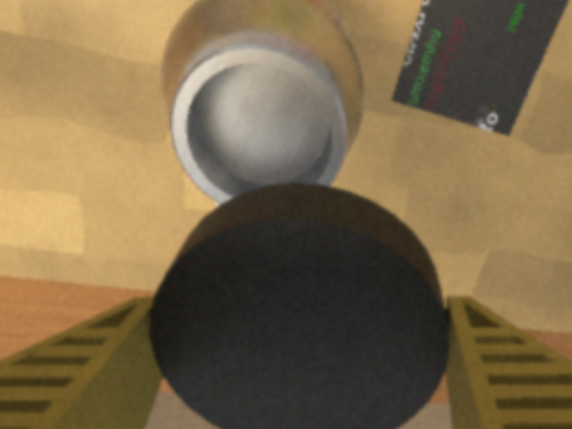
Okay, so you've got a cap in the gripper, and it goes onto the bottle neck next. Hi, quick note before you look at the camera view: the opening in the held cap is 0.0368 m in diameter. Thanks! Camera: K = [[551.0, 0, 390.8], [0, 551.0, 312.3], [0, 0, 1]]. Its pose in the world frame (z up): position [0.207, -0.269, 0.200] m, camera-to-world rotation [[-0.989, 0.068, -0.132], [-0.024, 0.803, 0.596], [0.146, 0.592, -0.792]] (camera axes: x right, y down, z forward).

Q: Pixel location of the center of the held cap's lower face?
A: x=309, y=307
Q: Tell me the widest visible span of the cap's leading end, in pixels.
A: 269 px
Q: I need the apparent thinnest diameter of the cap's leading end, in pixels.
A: 218 px
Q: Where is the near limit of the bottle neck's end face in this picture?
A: x=261, y=49
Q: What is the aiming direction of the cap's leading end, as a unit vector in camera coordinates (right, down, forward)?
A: [-0.02, -0.58, 0.81]
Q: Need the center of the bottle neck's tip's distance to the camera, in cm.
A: 12.2 cm
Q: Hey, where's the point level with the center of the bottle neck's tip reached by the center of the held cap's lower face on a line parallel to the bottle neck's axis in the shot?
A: x=304, y=189
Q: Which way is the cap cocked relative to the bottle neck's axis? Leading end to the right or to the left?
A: right
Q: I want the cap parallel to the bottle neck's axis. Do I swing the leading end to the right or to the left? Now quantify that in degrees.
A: left, 7.1°
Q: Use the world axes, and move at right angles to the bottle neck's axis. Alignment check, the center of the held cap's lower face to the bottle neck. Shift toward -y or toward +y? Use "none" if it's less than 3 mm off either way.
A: -y
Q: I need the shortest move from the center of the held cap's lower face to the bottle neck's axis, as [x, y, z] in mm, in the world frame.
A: [7.9, -11.3, 0.0]
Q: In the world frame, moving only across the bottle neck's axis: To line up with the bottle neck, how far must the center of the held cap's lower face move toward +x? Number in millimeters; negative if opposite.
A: 8
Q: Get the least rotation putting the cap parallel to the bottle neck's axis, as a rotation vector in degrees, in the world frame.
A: [-1, -7, 0]
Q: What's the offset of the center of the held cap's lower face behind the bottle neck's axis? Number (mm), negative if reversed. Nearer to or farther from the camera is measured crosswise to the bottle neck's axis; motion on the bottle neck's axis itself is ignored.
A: 10
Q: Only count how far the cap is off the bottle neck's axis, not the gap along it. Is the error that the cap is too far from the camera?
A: Yes
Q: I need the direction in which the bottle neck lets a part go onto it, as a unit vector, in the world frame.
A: [0.00, 0.00, -1.00]
